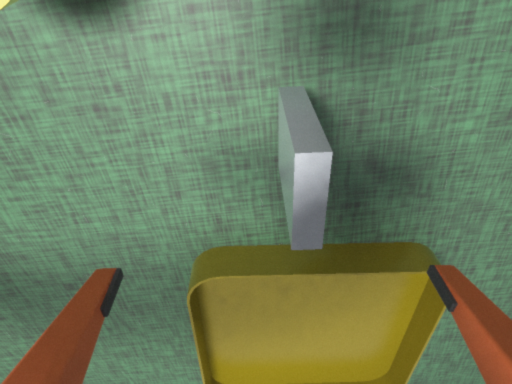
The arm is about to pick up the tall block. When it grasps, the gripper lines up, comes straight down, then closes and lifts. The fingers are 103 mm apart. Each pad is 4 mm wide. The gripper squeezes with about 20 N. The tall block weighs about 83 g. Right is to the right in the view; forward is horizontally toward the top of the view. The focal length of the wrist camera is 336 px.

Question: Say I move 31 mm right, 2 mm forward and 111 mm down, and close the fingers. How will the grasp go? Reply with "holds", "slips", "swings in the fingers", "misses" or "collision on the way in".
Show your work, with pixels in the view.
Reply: Open fingertips: (229, 126) and (398, 126)
Their height above the table: 35 mm
Way in: clear.
The fingers overlap it by 57 mm from their tips.
Width at the pads: 17 mm
Once gripped, the pads press on it about 5° from head-on.
Weight: about 83 g
Center of mass: (298, 159), 17 mm horizontally from the middle of where it's gripped
The pads can hold that.
Answer: holds

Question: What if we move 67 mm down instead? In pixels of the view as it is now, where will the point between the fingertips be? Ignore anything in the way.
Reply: (267, 167)

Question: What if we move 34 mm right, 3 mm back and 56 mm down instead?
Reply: (338, 184)

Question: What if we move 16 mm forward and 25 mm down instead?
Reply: (273, 189)

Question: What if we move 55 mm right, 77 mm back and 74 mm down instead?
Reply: (348, 261)
